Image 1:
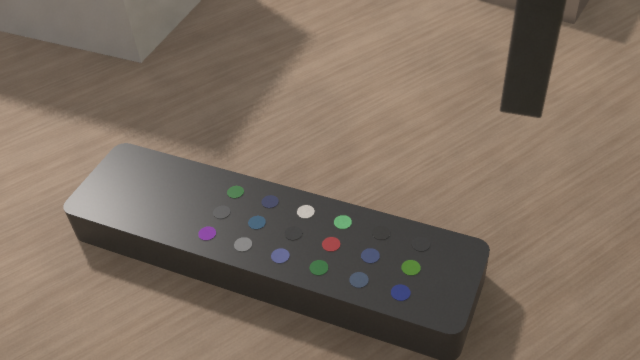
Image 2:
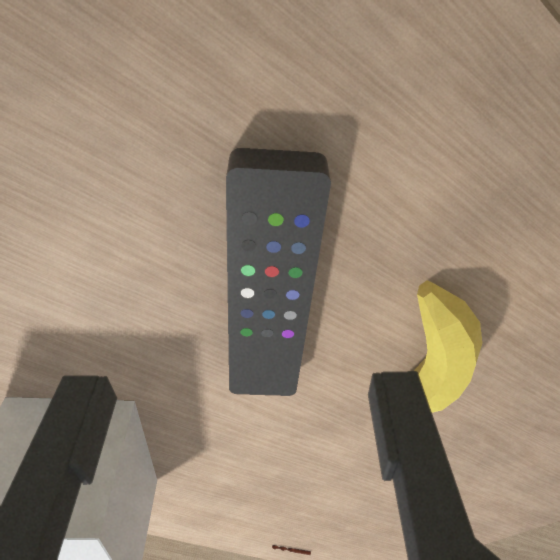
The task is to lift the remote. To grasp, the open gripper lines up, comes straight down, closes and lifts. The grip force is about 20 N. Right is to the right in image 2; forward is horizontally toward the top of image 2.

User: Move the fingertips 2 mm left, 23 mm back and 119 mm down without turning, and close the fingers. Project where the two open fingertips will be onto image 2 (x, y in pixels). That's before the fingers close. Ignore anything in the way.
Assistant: (188, 195) and (318, 193)

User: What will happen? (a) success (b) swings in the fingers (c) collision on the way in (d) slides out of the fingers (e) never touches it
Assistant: c

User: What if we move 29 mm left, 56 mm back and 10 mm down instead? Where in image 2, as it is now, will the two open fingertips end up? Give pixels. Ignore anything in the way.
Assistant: (76, 455) and (256, 452)

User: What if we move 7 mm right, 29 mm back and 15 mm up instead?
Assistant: (152, 497) and (389, 494)

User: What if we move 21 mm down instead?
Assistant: (131, 321) and (356, 318)
